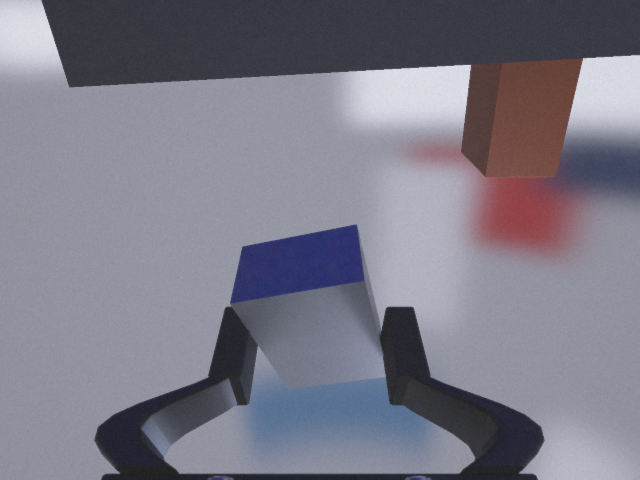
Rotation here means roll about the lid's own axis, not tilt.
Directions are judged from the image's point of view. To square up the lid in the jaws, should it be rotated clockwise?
yes
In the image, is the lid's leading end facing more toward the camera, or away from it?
away
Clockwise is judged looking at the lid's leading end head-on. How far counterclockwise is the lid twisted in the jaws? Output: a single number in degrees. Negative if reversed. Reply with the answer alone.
-14
